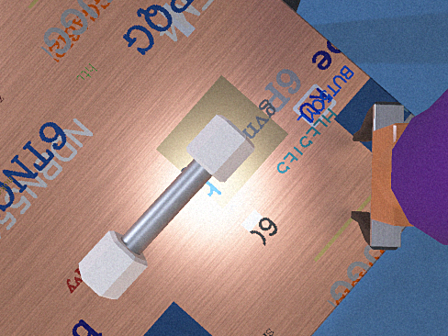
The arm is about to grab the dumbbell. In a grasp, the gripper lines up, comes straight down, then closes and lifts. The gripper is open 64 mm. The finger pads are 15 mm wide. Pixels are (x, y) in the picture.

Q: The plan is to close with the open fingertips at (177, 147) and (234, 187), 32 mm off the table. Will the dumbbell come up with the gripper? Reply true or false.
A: false
